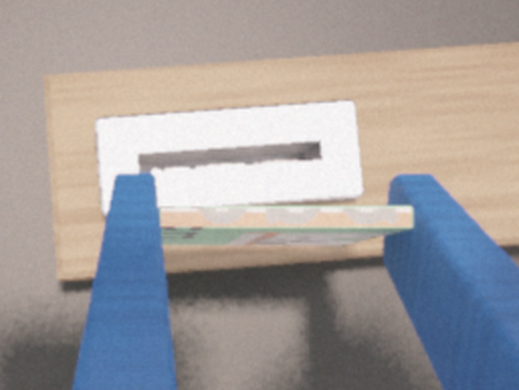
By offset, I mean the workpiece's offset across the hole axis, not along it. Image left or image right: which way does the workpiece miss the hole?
Image right
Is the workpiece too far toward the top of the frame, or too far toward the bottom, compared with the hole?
Too far toward the bottom
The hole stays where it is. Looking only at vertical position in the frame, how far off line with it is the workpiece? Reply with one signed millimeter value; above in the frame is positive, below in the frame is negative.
-11.2 mm
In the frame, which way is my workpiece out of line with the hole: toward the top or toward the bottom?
bottom
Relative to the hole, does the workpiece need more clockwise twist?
No.
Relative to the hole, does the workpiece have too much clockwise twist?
Yes.
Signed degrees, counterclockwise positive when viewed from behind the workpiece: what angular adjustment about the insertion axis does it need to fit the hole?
+4
